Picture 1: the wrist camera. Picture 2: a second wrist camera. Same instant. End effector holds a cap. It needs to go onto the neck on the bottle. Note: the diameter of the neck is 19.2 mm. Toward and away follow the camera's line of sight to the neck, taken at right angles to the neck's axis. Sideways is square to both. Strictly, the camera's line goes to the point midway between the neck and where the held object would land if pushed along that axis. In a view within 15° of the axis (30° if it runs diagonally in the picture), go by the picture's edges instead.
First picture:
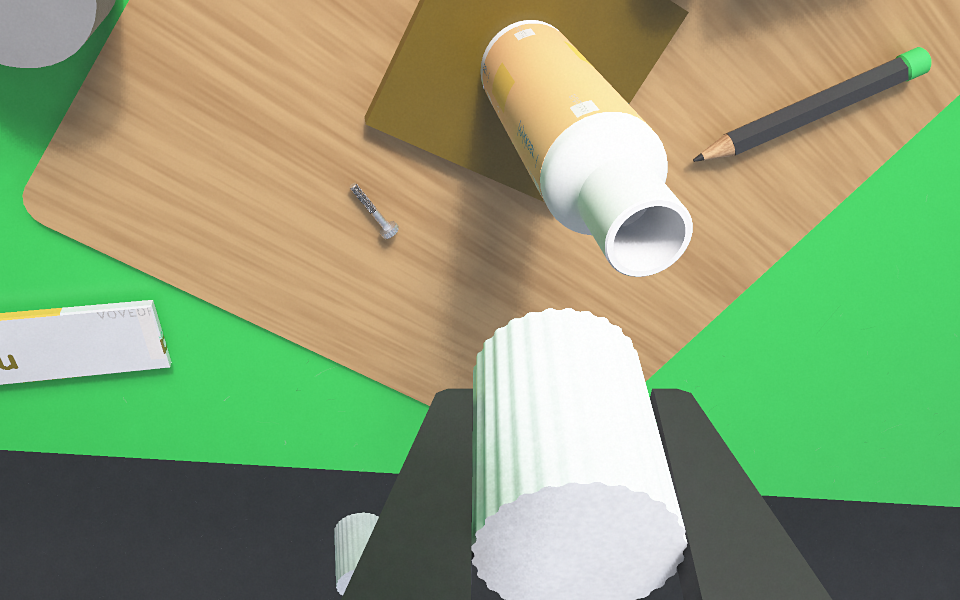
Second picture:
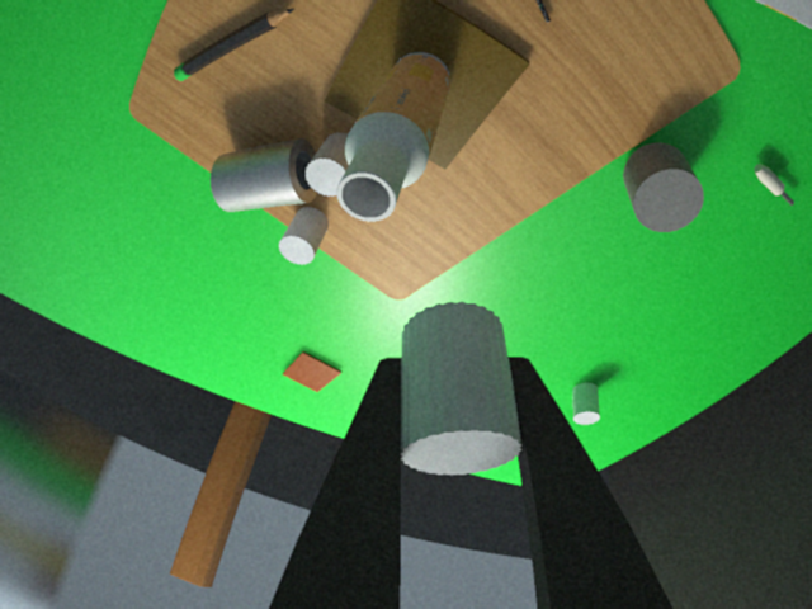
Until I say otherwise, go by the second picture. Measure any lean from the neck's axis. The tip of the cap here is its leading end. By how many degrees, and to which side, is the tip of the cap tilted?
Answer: 10° to the left

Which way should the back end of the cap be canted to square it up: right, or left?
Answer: It should be canted left.
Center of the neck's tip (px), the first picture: [649, 239]
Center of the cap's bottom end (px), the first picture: [555, 374]
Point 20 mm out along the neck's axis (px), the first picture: [688, 294]
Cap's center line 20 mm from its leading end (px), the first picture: [569, 478]
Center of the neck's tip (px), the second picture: [365, 197]
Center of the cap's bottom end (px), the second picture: [452, 335]
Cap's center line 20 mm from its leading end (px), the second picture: [458, 408]
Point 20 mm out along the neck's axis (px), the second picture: [347, 238]
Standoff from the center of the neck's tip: 43.5 mm
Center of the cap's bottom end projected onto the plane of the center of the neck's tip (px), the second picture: [468, 224]
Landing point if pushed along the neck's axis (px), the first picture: [497, 229]

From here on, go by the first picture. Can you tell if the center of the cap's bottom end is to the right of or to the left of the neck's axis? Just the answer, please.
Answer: Left

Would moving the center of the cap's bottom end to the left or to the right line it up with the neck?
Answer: Right
